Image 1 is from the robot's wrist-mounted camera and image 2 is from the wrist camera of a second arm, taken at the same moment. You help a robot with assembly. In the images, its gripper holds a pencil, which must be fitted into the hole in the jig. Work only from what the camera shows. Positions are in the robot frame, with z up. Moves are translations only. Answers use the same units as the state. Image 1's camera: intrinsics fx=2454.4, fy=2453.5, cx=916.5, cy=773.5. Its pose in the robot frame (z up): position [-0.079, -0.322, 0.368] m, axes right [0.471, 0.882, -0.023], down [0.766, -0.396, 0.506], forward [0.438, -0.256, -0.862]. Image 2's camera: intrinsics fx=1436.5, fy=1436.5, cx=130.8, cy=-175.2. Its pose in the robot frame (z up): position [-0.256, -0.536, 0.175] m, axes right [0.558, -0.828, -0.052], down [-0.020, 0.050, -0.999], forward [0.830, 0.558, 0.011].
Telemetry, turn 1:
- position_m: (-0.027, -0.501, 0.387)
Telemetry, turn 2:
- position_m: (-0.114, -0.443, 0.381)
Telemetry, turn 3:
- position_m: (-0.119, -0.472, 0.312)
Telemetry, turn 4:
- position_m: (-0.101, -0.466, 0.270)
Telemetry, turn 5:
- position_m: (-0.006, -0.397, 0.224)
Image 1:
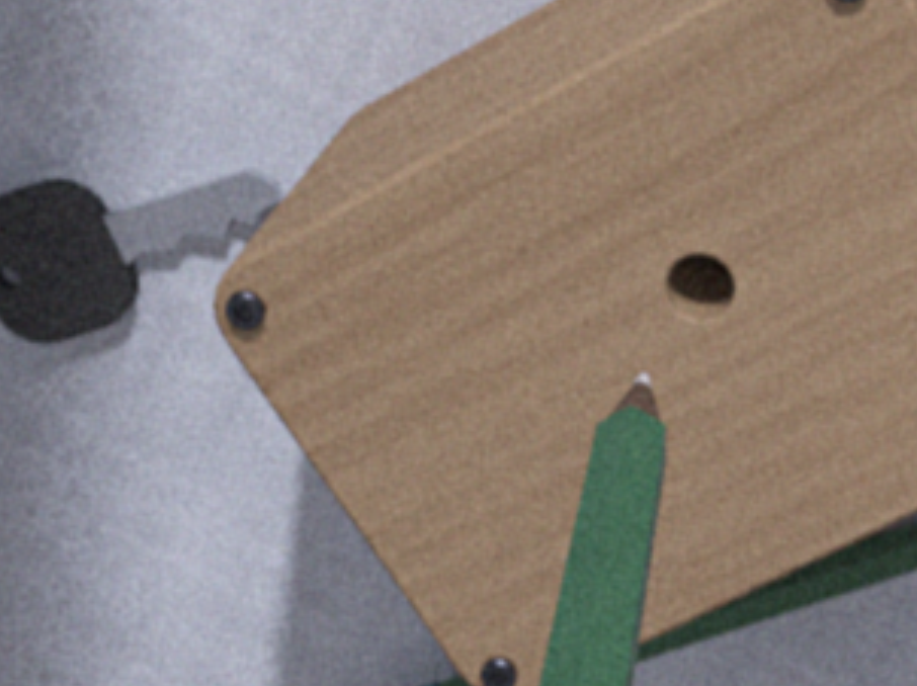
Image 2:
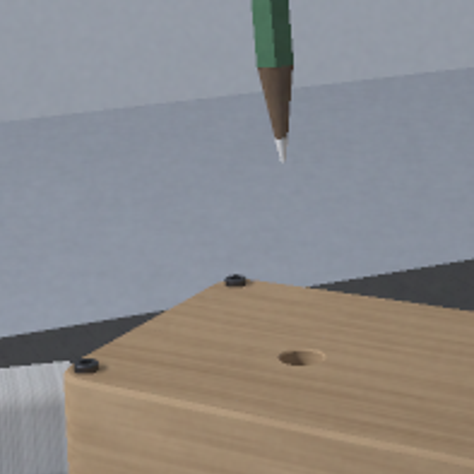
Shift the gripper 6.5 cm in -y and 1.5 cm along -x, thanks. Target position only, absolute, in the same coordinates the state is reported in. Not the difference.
(-0.021, -0.462, 0.224)
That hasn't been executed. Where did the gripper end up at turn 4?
(-0.101, -0.466, 0.270)
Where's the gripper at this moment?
(-0.006, -0.397, 0.224)
